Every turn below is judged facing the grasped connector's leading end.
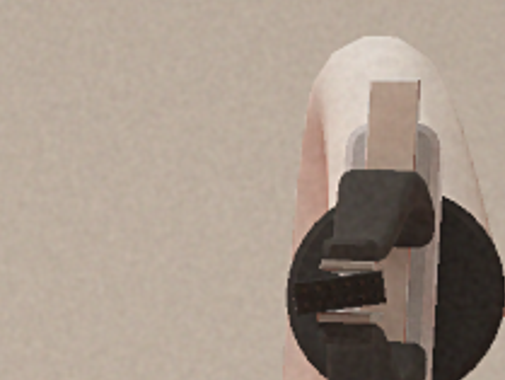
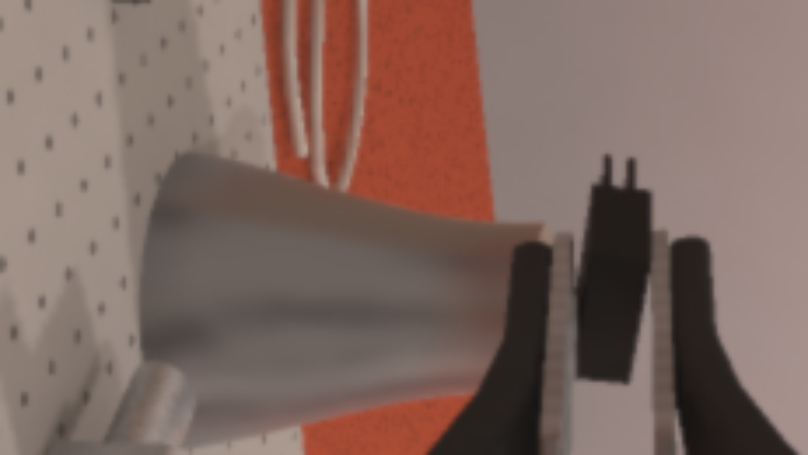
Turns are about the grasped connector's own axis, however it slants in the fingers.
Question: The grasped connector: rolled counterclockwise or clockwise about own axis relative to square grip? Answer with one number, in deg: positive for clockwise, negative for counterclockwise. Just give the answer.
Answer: -10

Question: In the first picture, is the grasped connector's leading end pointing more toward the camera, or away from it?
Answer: toward

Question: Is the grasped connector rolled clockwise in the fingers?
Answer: no
